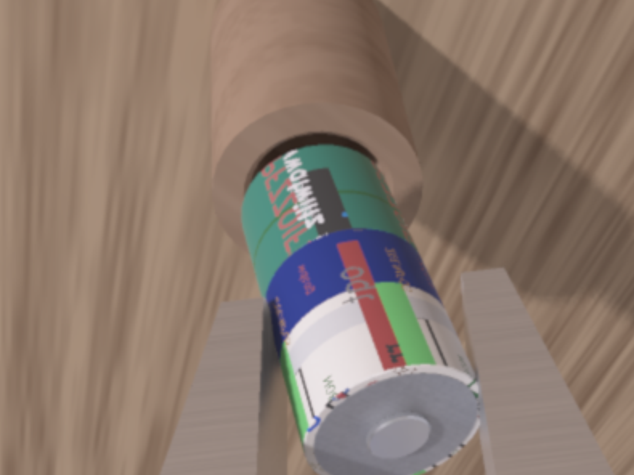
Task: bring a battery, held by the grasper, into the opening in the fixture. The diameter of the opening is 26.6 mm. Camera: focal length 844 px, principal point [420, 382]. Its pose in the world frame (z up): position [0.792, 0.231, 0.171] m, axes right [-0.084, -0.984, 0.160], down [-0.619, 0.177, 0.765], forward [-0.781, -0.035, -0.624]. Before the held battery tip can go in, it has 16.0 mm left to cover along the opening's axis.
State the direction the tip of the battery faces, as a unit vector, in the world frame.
[0.01, 0.14, -0.99]
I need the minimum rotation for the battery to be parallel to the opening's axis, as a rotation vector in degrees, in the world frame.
[-8, 0, 0]
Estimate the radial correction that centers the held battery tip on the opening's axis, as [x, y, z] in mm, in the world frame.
[-9.8, -0.2, 0.0]
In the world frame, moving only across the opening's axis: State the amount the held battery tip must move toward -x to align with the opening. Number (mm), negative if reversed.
9.8
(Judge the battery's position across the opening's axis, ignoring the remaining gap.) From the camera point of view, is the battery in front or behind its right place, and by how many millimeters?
In front, 9.7 mm
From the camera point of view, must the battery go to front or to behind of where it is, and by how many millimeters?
To behind, 9.7 mm
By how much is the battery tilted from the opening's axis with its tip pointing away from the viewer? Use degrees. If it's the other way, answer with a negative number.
0
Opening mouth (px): [319, 195]
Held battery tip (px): [316, 209]
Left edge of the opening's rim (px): [251, 203]
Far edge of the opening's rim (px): [326, 247]
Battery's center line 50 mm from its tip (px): [397, 431]
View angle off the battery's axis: 39 degrees
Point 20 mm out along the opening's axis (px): [329, 265]
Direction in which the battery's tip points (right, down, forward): [-0.30, -0.74, 0.61]
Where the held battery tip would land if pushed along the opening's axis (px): [309, 154]
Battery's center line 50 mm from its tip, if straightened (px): [346, 442]
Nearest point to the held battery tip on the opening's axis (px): [327, 250]
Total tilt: 8 degrees
